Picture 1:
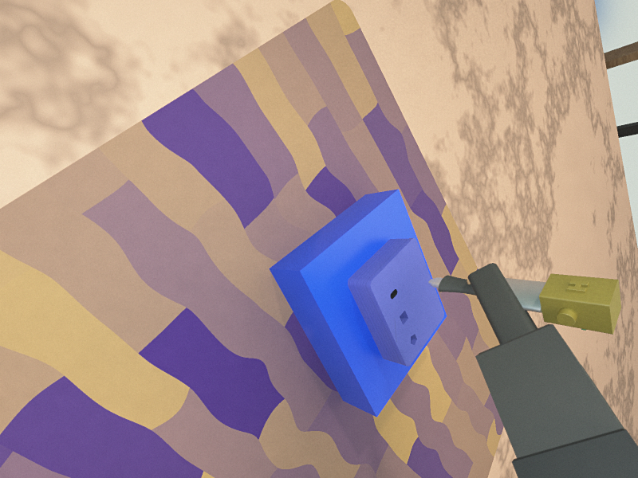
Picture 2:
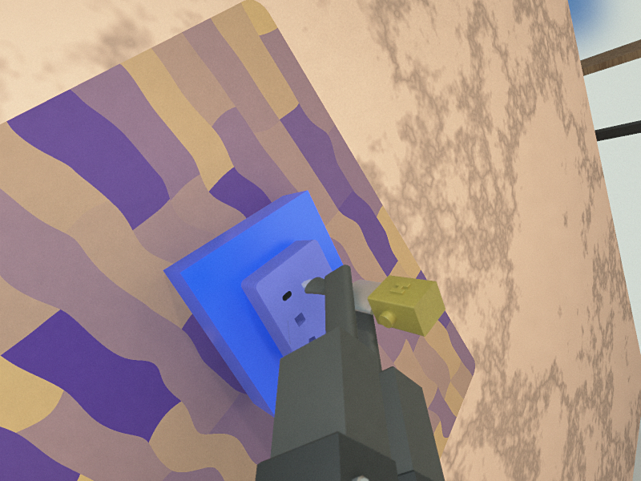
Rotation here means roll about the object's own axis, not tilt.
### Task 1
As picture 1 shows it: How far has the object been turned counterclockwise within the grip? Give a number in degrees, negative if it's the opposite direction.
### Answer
-23
